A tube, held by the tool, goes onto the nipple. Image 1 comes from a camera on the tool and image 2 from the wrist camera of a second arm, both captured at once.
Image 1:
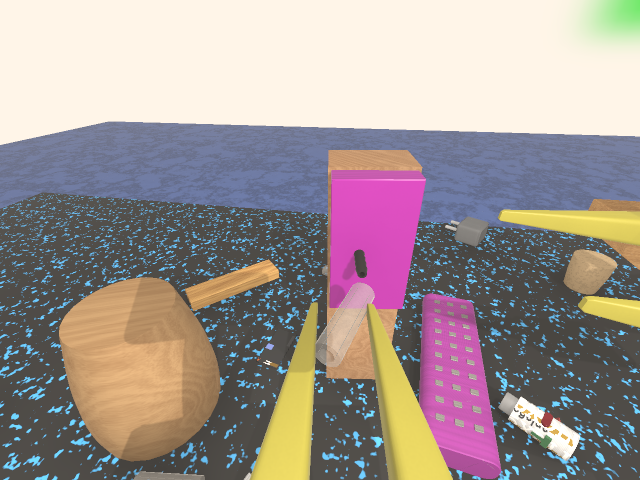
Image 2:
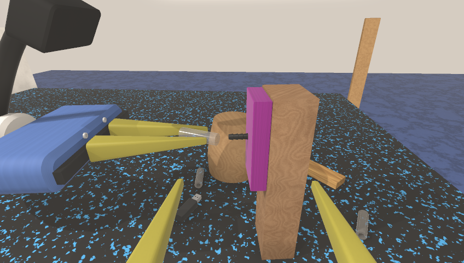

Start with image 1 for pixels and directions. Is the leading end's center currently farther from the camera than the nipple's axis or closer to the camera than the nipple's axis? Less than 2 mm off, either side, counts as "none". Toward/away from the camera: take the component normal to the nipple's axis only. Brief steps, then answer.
Image 1: leading end at (363, 292), nipple at (362, 274)
Image 2: leading end at (217, 139), nipple at (228, 136)
Let g be the gap along the axis, d the offset away from image 1's camera, and s the offset to the right in image 1
s ≈ -0.8 mm
In image 1 it looks 7.9 mm out along the axis: 0.61 g + 0.79 d = 7.9
In image 2 it looks 9.8 mm out along the axis: 1.0 g + 0.01 d - 0.03 s = 9.8
Solving: g = 9.8 mm, d = 2.5 mm
=> Farther
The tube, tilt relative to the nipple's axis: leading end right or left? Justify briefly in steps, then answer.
Leading end at (363, 292)
30 mm back along its center line: (334, 340)
If it were straight, that would be at (370, 348)
The difference has a component of 34.9 px left
At about 2.78 px/mm, that's 34.9 / 2.78 = 12.6 mm
Its rear end leans asin(12.6 / 30) = 25° that way, so its leading end points right
=> Right
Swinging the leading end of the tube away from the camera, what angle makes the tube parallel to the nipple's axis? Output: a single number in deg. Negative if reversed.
-5
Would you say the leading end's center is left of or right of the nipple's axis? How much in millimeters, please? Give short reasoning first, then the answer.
Leading end at (363, 292), nipple at (362, 274)
Gap along the axis ≈ 9.8 mm
Pushed straight on, it lands at (361, 278)
Its miss has a component of 1.7 px left
Scale that way ≈ 2.15 px/mm
Offset = 1.7 / 2.15 = 0.8 mm
=> Left, 0.8 mm
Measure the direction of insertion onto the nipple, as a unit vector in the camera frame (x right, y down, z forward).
[0.03, -0.51, 0.86]
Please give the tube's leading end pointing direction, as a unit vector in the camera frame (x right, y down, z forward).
[0.45, -0.45, 0.77]
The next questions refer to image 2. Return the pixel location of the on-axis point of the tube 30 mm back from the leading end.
(188, 133)
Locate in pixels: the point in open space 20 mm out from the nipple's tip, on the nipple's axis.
(205, 137)
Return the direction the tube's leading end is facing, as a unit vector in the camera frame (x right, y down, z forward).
[0.92, 0.16, -0.35]
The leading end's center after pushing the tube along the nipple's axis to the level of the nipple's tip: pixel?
(228, 139)
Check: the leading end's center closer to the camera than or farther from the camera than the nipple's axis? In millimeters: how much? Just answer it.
Farther, 1.4 mm
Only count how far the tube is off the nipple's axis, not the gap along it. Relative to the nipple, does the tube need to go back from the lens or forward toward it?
Forward toward the lens, 1.4 mm.
